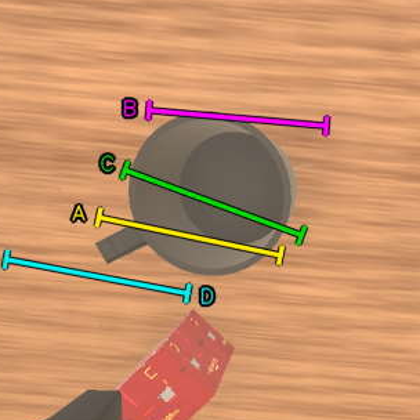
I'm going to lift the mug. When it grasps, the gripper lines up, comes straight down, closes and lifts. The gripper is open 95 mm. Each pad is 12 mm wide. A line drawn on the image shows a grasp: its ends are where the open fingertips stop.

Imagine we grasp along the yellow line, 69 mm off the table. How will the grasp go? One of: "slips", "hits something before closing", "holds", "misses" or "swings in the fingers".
holds
